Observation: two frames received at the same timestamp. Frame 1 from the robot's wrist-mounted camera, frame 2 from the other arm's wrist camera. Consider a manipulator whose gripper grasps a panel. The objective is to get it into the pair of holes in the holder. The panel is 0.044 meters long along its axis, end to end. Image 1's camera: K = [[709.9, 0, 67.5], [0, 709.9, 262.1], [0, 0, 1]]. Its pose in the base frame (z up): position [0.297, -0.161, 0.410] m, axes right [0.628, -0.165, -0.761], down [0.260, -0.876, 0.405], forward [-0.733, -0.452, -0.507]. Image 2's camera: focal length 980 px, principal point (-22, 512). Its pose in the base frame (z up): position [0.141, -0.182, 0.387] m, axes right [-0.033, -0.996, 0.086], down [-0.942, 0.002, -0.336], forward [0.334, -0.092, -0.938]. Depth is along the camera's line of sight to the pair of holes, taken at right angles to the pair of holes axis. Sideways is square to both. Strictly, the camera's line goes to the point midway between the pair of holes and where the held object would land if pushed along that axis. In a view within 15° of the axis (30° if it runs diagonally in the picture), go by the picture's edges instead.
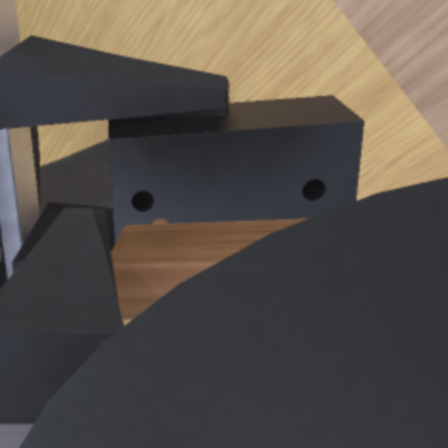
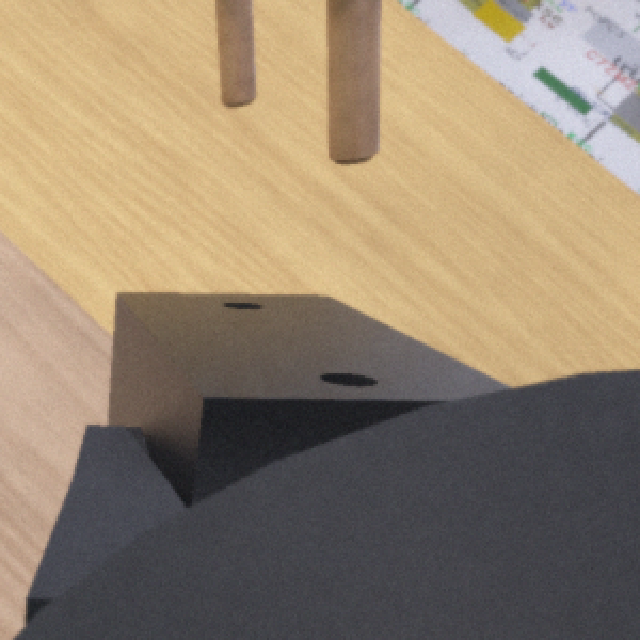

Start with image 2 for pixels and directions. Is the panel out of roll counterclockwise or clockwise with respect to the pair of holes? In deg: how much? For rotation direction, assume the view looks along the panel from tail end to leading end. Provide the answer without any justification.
1° counterclockwise
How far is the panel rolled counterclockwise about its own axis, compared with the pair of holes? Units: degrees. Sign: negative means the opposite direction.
+1
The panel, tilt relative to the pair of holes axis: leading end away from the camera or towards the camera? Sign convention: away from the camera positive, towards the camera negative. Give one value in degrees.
+11
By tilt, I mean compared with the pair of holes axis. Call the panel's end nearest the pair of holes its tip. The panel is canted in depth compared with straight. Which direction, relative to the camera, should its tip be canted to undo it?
Toward the camera
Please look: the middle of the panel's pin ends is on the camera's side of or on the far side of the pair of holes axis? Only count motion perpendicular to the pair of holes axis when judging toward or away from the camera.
Far side
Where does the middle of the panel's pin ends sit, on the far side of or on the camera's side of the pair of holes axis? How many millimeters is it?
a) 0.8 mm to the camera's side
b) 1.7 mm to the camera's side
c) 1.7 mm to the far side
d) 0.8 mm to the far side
c
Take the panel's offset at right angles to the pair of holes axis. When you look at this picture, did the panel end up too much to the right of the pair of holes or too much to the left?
left
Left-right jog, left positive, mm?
-2.9 mm
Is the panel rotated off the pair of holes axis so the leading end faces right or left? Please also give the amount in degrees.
9° right
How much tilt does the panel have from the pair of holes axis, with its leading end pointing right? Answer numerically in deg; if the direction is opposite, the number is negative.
+9
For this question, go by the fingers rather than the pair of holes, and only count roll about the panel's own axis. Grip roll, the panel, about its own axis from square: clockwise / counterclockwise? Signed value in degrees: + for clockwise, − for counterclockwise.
-5
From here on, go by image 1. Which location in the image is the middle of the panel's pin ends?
(258, 224)
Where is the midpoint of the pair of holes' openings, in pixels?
(227, 195)
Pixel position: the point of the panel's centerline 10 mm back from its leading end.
(261, 235)
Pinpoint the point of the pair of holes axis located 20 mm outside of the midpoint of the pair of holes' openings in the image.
(243, 231)
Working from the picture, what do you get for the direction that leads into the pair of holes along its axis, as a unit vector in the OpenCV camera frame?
[0.04, -0.45, 0.89]
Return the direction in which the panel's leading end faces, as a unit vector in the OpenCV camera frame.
[0.18, -0.26, 0.95]
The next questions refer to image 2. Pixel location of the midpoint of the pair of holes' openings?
(287, 336)
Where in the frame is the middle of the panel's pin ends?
(287, 128)
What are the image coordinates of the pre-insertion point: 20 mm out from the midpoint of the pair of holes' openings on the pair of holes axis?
(312, 149)
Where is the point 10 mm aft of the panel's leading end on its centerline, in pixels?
(284, 26)
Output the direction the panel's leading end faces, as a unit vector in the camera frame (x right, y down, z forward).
[0.18, 0.85, 0.49]
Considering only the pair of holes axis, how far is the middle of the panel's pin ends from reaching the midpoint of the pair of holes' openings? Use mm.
22.1 mm
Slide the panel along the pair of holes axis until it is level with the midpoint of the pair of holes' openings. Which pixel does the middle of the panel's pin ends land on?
(261, 332)
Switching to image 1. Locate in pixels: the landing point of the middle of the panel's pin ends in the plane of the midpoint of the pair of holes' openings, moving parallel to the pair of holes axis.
(238, 186)
